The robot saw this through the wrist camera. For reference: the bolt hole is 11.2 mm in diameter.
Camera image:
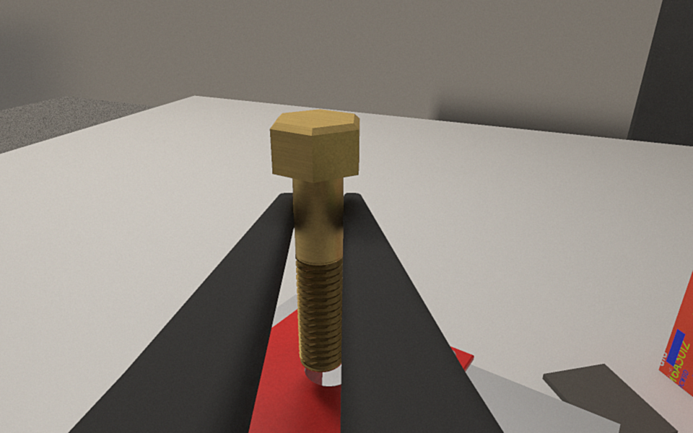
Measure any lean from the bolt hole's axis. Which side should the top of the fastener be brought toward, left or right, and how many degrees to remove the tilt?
Right, 2°

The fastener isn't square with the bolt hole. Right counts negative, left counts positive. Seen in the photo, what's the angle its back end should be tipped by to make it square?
-2°

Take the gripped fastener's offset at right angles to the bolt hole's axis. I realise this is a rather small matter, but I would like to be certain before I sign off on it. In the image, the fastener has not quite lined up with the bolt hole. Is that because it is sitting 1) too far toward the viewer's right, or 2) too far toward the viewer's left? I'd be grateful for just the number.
2

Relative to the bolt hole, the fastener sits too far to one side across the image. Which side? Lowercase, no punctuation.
left

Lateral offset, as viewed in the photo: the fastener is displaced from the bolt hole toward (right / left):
Left

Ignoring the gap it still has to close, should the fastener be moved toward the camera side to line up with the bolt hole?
No

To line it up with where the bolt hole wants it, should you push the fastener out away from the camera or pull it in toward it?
Push out

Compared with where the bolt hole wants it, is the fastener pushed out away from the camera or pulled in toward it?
Pulled in
